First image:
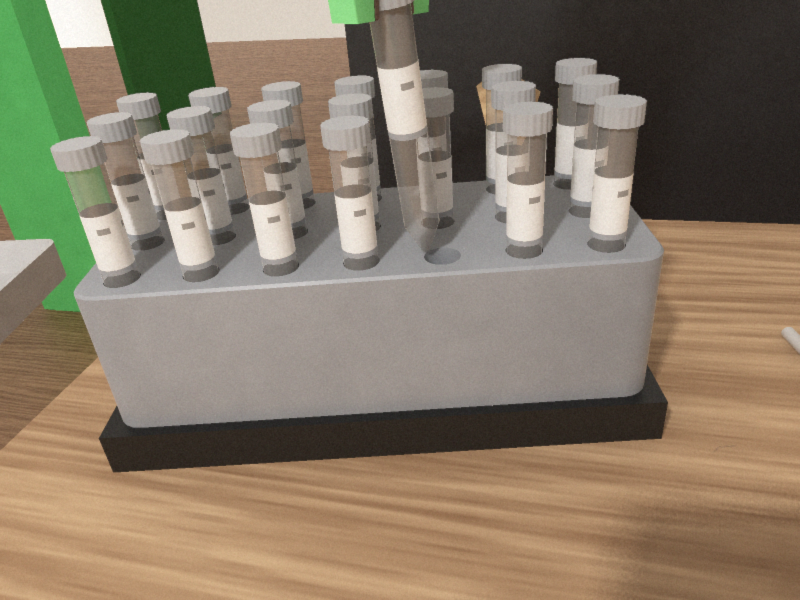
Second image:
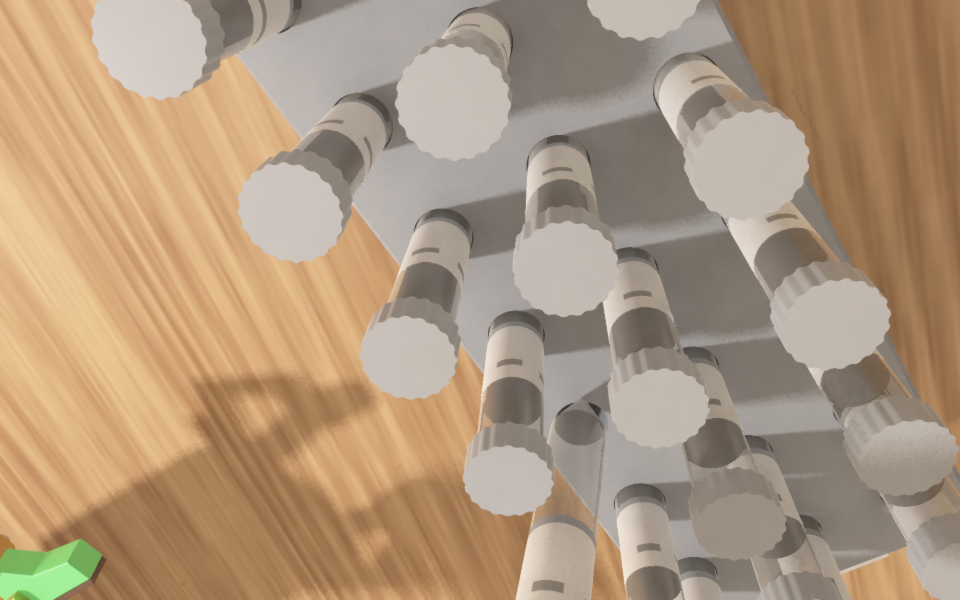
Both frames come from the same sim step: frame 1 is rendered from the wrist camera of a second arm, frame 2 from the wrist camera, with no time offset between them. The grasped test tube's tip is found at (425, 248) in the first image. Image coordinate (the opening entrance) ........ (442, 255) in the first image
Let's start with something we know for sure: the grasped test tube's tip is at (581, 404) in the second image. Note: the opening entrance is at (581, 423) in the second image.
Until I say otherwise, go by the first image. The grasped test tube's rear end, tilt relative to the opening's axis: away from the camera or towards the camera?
towards
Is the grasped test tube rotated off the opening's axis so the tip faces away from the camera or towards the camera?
away
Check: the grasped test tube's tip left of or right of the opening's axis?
left
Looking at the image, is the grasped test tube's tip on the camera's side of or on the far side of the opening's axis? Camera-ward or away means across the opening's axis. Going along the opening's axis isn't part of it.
far side
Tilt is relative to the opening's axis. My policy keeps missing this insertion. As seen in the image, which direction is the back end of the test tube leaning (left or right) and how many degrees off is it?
Left, 4 degrees
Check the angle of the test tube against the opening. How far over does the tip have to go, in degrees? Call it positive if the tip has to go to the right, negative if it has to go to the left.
-4°
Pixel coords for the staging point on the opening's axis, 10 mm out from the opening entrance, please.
(441, 231)
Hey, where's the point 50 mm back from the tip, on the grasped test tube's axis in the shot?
(406, 122)
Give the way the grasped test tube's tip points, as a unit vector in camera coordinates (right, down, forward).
[0.15, 0.79, 0.60]
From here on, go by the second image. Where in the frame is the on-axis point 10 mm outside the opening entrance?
(583, 448)
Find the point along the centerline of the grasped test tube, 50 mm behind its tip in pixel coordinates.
(560, 553)
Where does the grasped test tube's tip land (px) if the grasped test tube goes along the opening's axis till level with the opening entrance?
(581, 401)
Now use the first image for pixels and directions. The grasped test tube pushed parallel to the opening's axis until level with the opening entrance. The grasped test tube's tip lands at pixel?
(426, 252)
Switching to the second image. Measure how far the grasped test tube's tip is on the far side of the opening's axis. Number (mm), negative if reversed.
-7.0
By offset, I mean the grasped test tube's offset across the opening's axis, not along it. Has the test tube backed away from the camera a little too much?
No
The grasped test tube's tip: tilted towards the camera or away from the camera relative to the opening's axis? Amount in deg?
away, 1 degree
